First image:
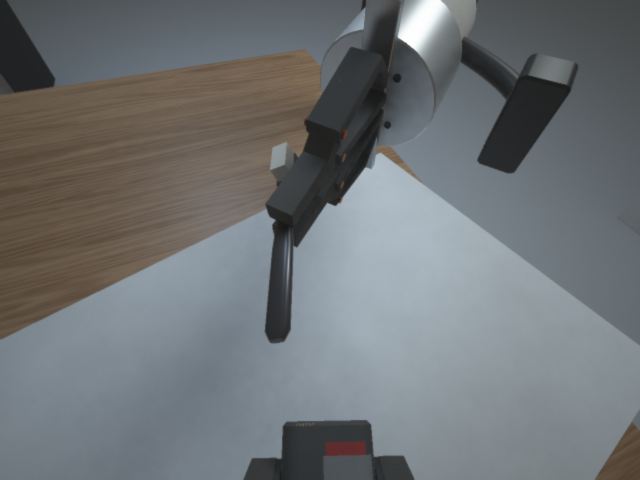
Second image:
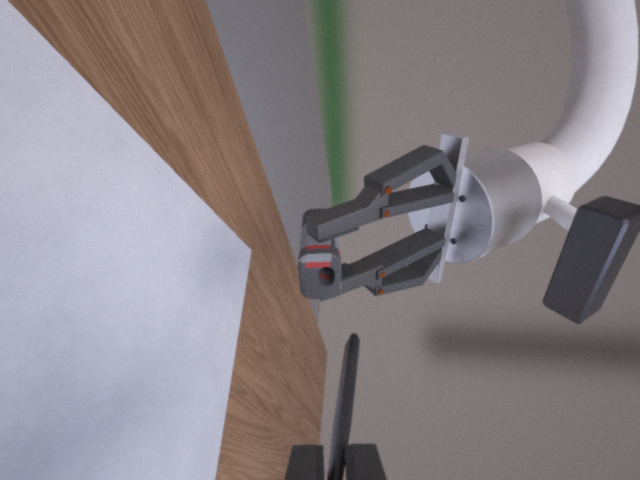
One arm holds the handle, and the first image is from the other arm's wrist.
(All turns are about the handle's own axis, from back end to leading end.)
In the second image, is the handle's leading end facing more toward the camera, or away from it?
Away

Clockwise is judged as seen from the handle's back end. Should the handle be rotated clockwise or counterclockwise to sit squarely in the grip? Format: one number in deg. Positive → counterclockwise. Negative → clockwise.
22
